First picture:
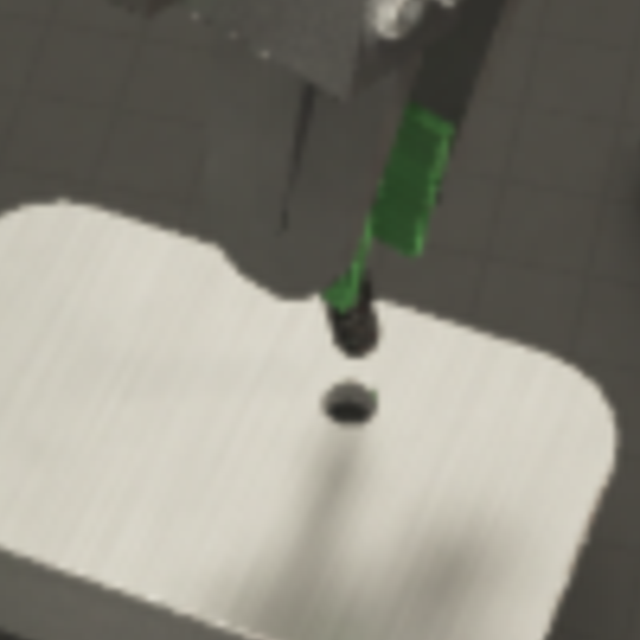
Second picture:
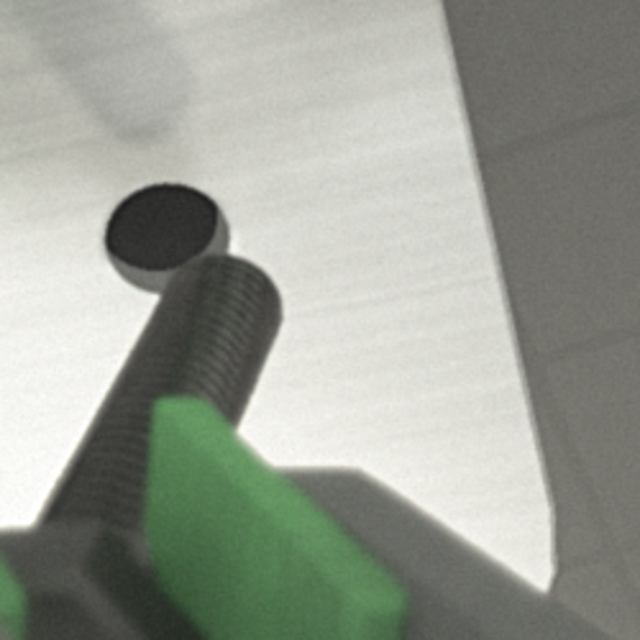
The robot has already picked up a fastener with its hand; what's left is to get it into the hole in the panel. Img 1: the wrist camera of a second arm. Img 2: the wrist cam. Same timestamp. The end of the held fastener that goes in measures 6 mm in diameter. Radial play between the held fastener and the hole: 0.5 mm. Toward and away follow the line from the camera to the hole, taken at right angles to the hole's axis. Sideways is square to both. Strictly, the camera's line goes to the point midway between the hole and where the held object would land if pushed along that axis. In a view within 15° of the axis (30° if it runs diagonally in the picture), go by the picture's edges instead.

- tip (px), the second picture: [224, 303]
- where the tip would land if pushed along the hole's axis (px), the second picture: [188, 231]
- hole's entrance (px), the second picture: [168, 241]
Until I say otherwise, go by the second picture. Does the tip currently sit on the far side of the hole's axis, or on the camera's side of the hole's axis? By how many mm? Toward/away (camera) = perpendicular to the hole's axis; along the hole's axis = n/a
0.1 mm to the camera's side
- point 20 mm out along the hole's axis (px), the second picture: [231, 374]
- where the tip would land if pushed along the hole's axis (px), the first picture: [350, 394]
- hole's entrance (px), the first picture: [349, 402]
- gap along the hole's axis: 11.7 mm
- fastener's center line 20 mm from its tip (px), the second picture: [150, 456]
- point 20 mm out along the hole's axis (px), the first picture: [361, 301]
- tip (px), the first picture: [357, 336]
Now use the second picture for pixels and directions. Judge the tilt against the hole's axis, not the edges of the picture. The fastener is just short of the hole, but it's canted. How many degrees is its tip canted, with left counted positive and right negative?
-17.0°
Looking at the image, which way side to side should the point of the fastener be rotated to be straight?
Left
